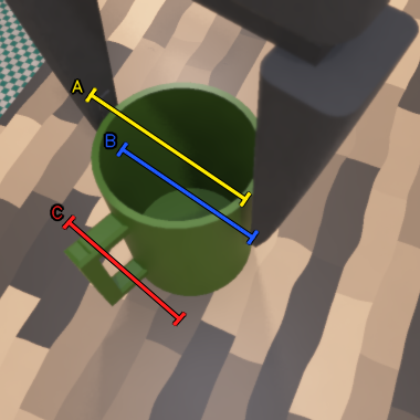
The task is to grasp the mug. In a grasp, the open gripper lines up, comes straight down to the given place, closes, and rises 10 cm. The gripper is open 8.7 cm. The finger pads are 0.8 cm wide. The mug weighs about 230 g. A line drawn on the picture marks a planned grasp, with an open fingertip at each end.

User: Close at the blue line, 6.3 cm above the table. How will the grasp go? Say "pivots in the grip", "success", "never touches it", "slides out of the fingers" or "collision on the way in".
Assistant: success
